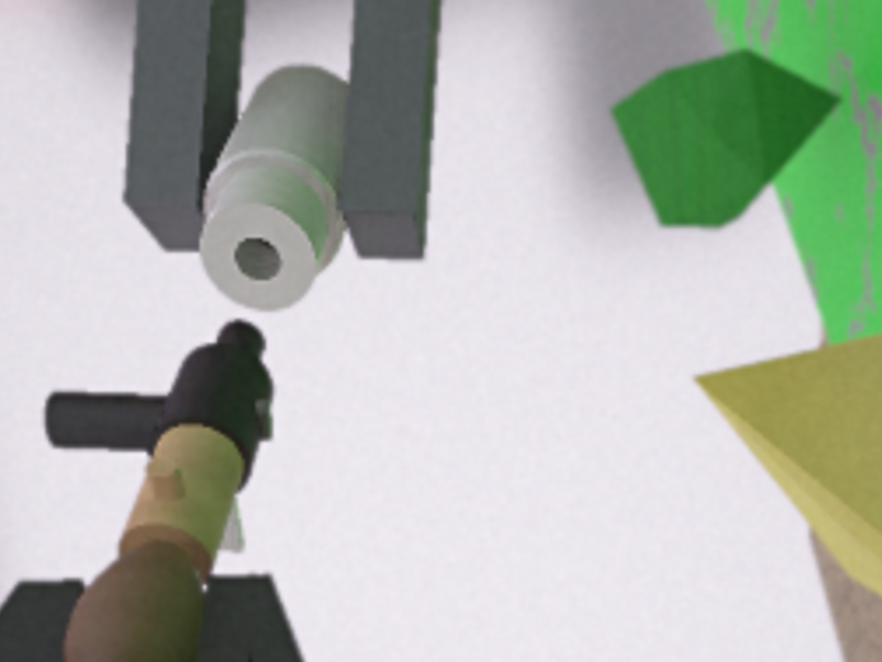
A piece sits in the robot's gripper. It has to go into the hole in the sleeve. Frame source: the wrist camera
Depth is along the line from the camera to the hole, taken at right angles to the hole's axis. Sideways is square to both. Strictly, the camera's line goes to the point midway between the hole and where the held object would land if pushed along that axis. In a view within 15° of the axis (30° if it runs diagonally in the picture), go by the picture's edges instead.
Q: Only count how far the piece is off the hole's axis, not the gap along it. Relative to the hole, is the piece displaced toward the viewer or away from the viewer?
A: Toward the viewer
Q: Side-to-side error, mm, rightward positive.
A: 1.2 mm
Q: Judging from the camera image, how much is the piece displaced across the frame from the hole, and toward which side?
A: 1.2 mm toward the right
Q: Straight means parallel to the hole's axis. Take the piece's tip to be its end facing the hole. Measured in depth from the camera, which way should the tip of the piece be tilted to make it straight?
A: Toward the camera
